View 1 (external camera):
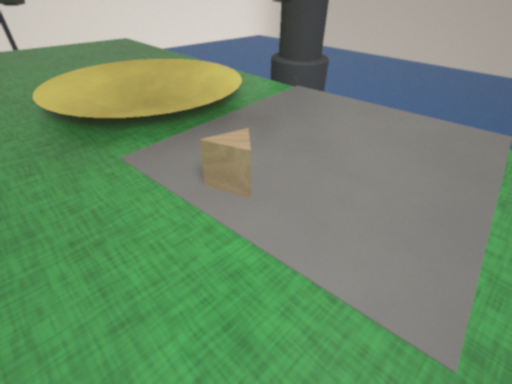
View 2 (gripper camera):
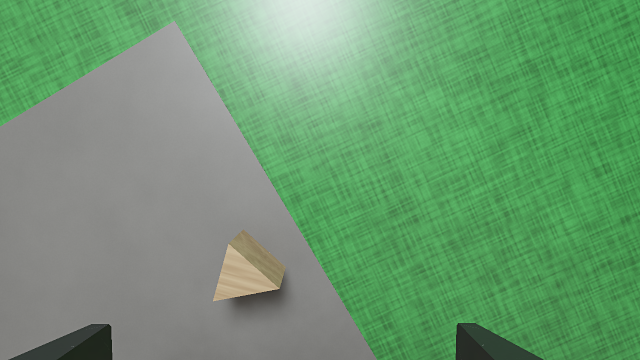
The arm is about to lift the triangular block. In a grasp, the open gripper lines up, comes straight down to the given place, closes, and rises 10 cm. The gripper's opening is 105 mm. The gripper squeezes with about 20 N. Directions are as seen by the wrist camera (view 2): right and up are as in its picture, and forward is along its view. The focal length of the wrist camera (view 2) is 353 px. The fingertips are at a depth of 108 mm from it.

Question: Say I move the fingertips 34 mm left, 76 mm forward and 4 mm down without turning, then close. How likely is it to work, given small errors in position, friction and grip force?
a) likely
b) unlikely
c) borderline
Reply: a

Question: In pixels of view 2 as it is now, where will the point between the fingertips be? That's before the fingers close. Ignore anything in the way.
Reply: (234, 283)

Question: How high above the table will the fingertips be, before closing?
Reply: 30 mm

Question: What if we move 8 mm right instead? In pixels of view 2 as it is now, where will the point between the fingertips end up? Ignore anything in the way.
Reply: (312, 343)

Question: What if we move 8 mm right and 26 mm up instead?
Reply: (310, 259)

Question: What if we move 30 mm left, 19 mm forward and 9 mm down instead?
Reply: (205, 345)

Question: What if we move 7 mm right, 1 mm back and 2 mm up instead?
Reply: (308, 337)

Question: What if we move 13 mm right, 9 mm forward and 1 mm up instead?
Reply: (325, 326)
